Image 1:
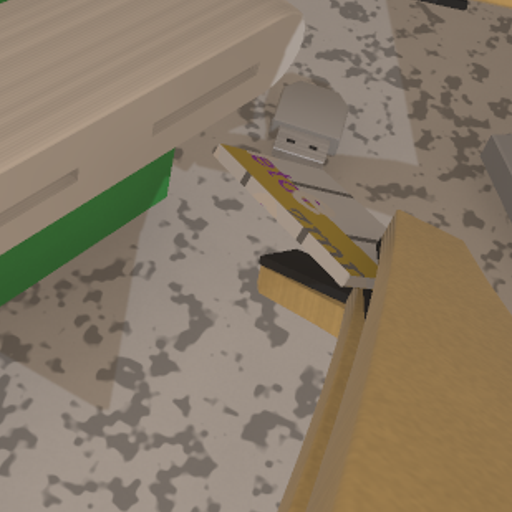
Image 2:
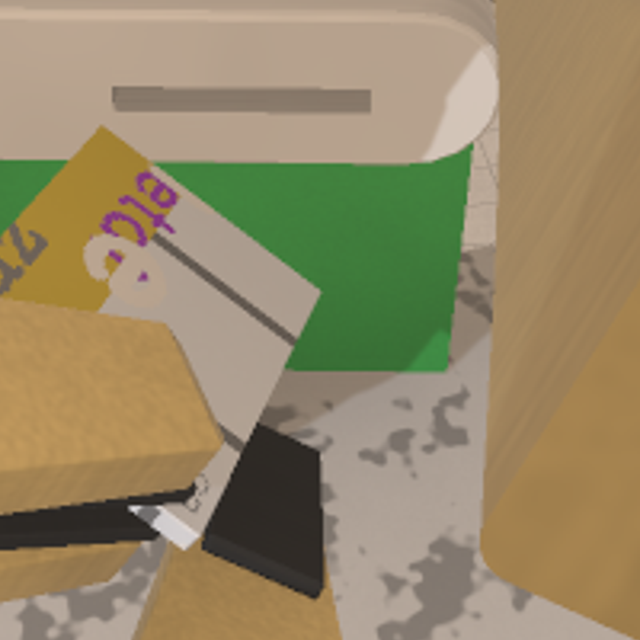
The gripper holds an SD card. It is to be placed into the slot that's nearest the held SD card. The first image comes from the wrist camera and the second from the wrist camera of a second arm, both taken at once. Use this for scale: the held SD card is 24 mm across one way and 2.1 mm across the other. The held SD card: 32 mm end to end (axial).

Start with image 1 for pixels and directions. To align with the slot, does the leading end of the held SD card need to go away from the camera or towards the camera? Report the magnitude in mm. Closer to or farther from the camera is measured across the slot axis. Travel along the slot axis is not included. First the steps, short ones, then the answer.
Image 1: leading end at [270, 162], slot at [208, 97]
Image 2: leading end at [206, 214], slot at [241, 100]
Let g be the gap along the axis, d the offset away from image 1's camera, and s the offset downward in image 1
s ≈ 1.9 mm
In image 1 it looks 13.8 mm out along the axis: 0.9 g + 0.44 d = 13.8
In image 2 it looks -2.5 mm across the axis (right is positive): 0.7 d - 0.72 s = -2.5
Solving: g = 16.1 mm, d = -1.6 mm
Final answer: 1.6 mm away
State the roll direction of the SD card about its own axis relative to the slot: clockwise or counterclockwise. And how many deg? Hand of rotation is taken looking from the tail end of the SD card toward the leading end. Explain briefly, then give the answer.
Across its leading end, its midline runs from [267, 167] to [274, 156]
Matched to the slot, that would run from [270, 167] to [271, 156]
So it's rolled about 32° clockwise
Final answer: 32° clockwise
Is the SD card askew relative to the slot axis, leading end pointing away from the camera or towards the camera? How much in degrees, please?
20° away
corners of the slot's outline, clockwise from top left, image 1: [153, 123], [259, 61], [256, 74], [151, 137]
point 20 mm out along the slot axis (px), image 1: [298, 169]
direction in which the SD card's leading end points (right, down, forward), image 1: [-0.58, -0.57, 0.58]
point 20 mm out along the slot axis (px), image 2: [233, 245]
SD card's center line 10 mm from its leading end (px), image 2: [166, 274]
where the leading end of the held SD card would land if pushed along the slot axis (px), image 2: [215, 99]
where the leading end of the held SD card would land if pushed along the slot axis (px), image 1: [197, 103]
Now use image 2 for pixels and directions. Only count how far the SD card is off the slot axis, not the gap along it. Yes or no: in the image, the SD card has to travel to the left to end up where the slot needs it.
No
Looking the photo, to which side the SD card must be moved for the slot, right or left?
Right
